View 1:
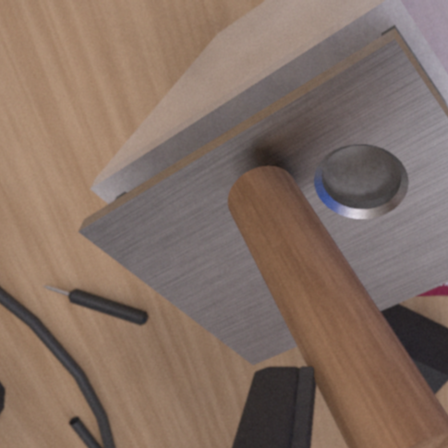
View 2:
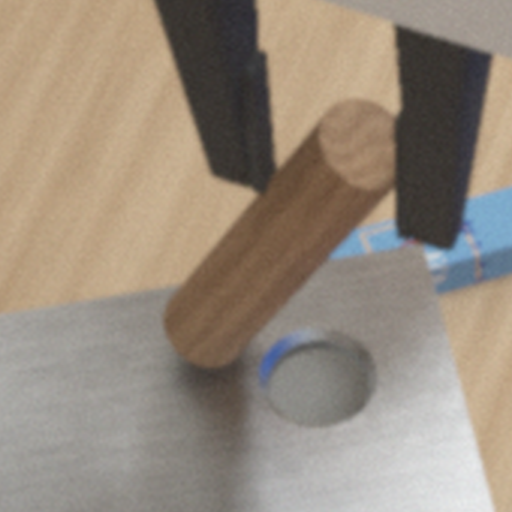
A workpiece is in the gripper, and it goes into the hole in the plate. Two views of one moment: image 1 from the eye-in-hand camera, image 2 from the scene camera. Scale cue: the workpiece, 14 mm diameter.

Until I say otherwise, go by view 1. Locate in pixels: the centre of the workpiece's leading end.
(262, 196)
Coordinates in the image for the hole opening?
(361, 183)
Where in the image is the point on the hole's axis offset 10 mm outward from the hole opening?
(360, 215)
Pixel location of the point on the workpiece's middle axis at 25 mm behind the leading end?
(309, 277)
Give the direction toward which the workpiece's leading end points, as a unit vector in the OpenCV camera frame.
[-0.44, -0.61, 0.66]
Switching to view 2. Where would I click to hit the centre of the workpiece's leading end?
(204, 326)
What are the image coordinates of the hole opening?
(318, 377)
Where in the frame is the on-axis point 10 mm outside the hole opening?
(315, 342)
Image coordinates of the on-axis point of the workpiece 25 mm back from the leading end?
(261, 261)
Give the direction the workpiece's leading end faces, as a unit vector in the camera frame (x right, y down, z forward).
[-0.46, 0.27, 0.85]
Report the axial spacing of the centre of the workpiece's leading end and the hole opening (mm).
4.1 mm
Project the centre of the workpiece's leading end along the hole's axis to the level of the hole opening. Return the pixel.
(206, 341)
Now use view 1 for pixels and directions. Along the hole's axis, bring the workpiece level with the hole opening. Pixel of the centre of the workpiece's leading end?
(265, 183)
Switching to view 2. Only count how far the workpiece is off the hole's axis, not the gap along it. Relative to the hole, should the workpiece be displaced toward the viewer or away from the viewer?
Toward the viewer
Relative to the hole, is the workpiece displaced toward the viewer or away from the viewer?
Away from the viewer
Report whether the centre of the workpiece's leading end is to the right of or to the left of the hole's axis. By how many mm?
Left, 17.2 mm
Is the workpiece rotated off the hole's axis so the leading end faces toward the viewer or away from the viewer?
Away
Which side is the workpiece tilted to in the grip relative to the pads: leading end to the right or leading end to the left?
Left
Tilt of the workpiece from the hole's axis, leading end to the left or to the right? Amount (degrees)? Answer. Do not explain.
Left, 24°
